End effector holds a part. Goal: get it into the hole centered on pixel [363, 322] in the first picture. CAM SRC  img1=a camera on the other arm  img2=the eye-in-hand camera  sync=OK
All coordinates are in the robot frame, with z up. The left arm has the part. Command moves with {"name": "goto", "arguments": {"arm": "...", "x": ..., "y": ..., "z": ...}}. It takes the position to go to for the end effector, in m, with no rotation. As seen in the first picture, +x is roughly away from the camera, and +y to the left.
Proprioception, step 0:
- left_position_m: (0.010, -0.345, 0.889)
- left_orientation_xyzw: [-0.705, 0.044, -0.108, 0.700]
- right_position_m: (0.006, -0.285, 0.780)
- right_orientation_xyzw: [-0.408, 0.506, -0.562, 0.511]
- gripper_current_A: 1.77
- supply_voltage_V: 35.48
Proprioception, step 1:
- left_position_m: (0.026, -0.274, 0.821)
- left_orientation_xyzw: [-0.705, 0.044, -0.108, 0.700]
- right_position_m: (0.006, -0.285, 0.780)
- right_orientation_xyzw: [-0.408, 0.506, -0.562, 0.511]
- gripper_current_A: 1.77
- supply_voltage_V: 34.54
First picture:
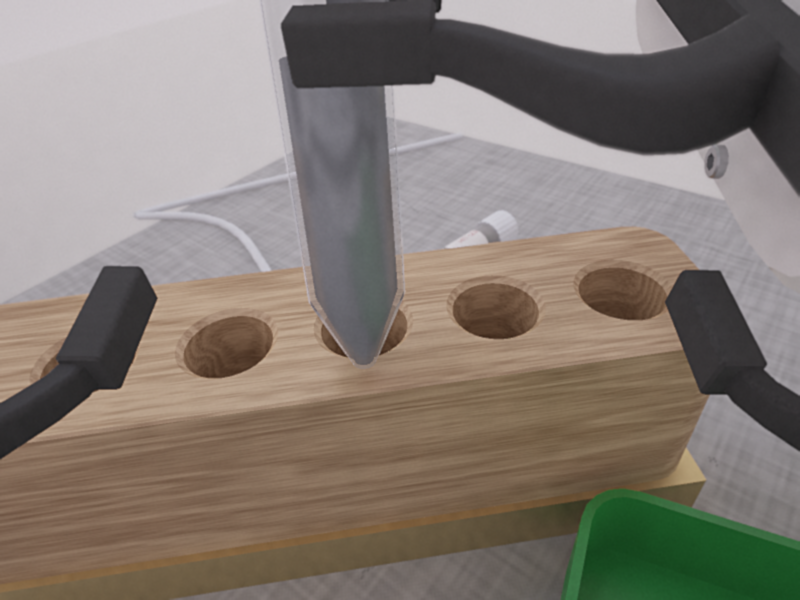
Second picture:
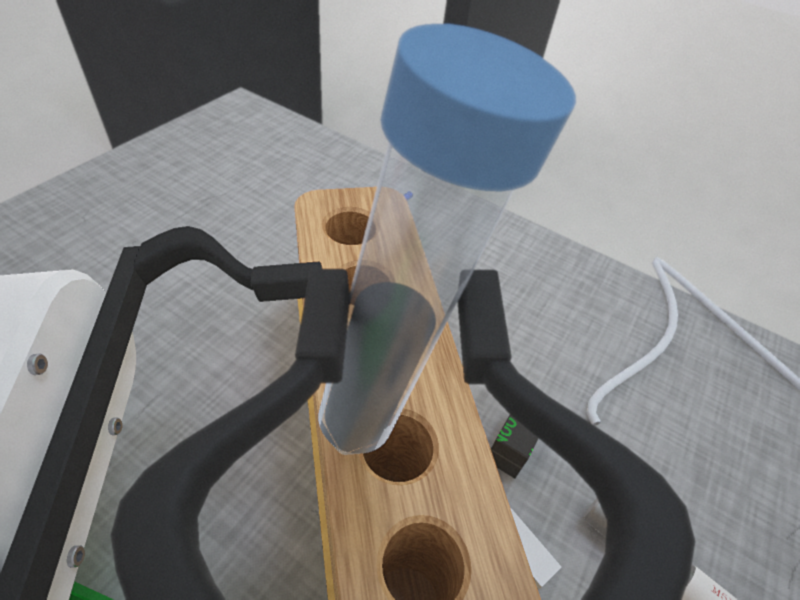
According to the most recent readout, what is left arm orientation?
[-0.705, 0.044, -0.108, 0.700]
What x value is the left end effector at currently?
0.026
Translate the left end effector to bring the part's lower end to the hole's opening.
{"name": "goto", "arguments": {"arm": "left", "x": 0.042, "y": -0.275, "z": 0.818}}
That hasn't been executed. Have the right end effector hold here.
{"name": "goto", "arguments": {"arm": "right", "x": 0.006, "y": -0.285, "z": 0.780}}
